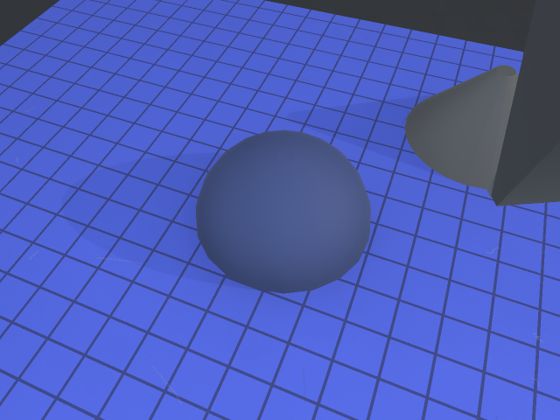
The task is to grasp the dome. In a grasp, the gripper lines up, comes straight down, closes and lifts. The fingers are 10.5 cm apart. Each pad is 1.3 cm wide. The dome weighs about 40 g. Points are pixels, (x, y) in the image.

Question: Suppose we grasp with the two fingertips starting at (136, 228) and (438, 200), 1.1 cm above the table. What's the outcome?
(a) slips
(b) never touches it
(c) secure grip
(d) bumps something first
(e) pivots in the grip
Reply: c
